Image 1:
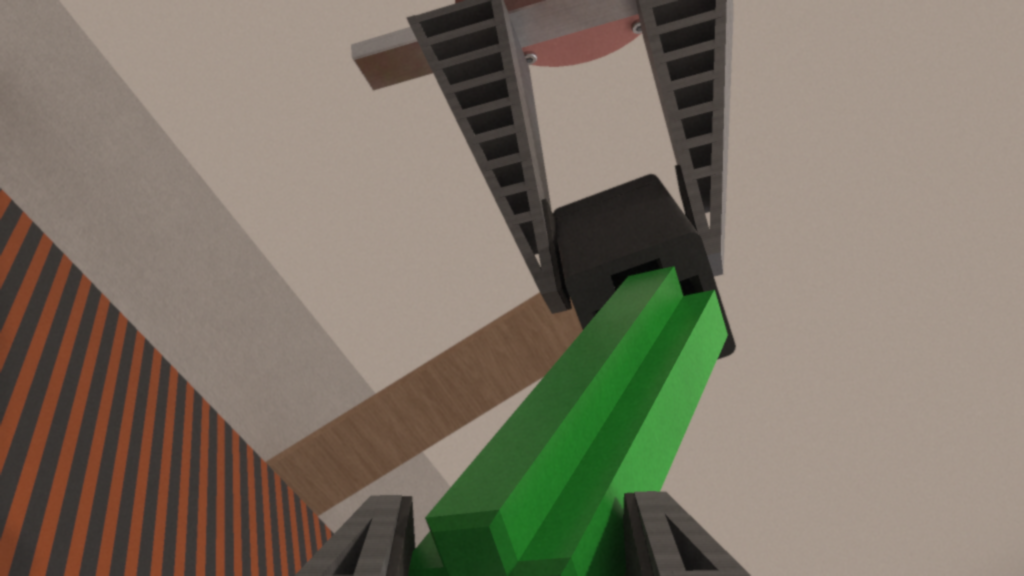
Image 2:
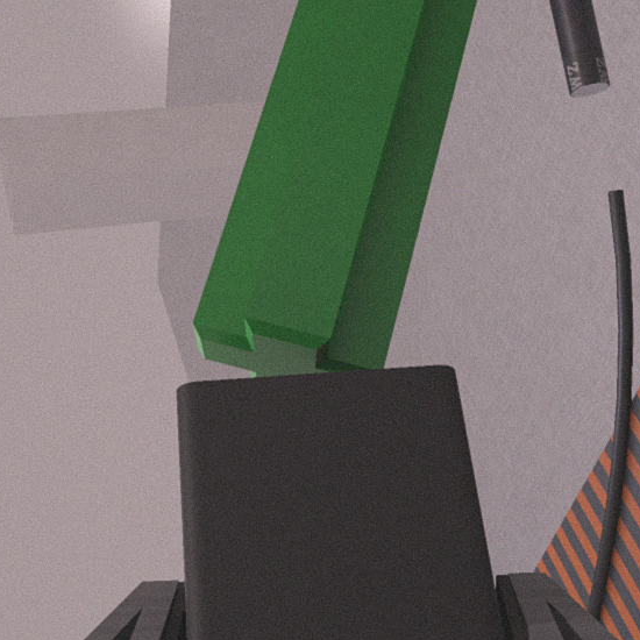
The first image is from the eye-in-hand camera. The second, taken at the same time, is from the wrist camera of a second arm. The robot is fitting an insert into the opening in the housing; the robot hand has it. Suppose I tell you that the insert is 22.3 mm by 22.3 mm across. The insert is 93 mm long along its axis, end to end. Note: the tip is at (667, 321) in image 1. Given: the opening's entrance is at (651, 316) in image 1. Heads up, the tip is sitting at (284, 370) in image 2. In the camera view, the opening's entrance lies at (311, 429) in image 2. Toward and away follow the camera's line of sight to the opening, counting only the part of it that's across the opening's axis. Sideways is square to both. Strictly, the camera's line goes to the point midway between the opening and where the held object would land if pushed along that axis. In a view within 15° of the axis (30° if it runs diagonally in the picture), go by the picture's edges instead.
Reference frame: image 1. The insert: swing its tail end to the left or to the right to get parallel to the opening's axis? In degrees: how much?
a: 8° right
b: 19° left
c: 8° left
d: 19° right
d
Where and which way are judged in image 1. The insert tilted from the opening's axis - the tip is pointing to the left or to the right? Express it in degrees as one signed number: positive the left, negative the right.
-19
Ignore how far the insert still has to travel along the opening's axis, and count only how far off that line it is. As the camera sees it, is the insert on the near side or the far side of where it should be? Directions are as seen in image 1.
the near side
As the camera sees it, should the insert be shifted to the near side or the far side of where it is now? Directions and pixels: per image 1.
the far side
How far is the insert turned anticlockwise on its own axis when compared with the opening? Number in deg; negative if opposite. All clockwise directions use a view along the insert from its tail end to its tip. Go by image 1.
-1
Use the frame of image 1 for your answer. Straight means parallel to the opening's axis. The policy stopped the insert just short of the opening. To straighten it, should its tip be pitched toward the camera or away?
Its tip should be pitched toward the camera.
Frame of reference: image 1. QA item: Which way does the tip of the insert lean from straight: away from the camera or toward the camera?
The tip leans 10° away from the camera.
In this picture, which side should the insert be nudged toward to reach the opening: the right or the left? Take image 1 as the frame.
It should be nudged toward the left.
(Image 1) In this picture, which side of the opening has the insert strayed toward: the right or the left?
It has strayed toward the right.
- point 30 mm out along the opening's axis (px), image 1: (678, 378)
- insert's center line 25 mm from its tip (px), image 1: (638, 369)
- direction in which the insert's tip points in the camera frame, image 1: [0.37, -0.31, 0.87]
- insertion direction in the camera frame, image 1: [0.00, -0.35, 0.94]
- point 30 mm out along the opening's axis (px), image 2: (288, 214)
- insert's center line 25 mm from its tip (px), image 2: (337, 187)
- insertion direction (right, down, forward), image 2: [0.11, 0.88, -0.46]
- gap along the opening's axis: 7.3 mm
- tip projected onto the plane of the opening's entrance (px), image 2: (290, 427)
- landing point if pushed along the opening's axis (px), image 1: (661, 308)
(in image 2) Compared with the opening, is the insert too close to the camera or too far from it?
Too close
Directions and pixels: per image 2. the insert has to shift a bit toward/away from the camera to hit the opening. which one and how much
away, 1.2 mm
